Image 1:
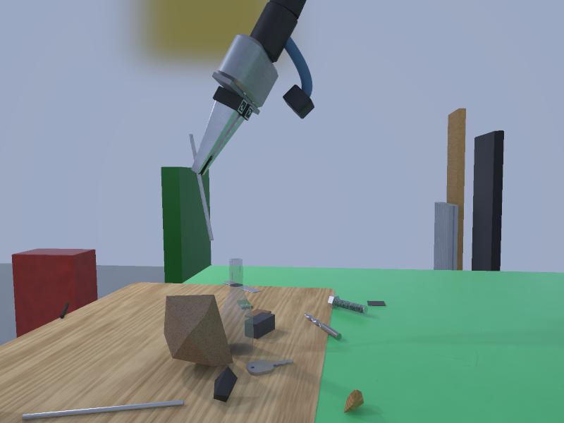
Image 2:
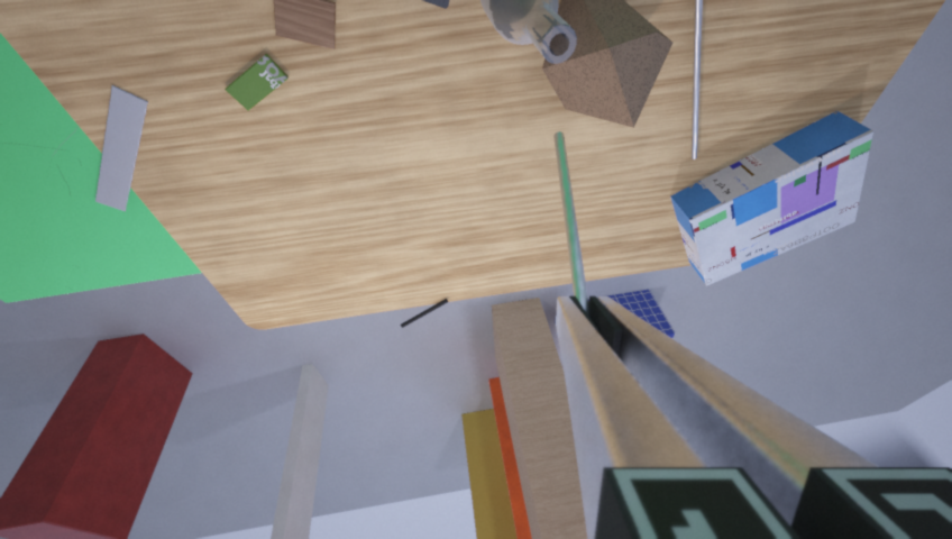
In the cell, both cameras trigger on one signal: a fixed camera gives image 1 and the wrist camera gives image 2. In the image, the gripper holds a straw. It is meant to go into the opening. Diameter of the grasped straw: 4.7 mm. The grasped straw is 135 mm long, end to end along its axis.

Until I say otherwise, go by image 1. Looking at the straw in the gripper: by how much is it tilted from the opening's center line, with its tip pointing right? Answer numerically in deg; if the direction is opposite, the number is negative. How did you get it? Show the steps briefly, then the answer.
Tip at (211, 240)
50 mm back along its center line: (203, 200)
If it were straight, that would be at (210, 198)
The difference has a component of 7.3 px left
At about 0.84 px/mm, that's 7.3 / 0.84 = 8.7 mm
Its rear end leans asin(8.7 / 50) = 10° that way, so its tip points right
Answer: 10

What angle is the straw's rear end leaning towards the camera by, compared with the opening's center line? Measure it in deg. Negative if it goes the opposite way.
-13

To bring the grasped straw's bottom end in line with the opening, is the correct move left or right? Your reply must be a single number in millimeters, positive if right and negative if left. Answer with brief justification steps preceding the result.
Tip at (211, 240), opening at (235, 259)
Gap along the axis ≈ 22.2 mm
Pushed straight in, it lands at (212, 258)
Its miss has a component of 23.6 px left
Scale that way ≈ 0.84 px/mm
Offset = 23.6 / 0.84 = 28.1 mm
Answer: 28.1

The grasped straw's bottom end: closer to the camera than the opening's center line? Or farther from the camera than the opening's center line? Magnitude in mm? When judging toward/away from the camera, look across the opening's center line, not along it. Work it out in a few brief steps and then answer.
Image 1: tip at (211, 240), opening at (235, 259)
Image 2: tip at (558, 135), opening at (559, 44)
Let g be the gap along the axis, d the offset away from image 1's camera, and s the offset to the right in image 1
s ≈ -28.0 mm
In image 1 it looks 24.1 mm out along the axis: 0.98 g + 0.19 d + 0.01 s = 24.1
In image 2 it looks -24.5 mm across the axis (right is positive): -0.89 d + 0.46 s = -24.5
Solving: g = 22.3 mm, d = 13.1 mm
Answer: Farther, 13.1 mm
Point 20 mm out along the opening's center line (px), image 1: (235, 242)
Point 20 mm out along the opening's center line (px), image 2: (573, 60)
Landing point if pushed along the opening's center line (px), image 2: (545, 114)
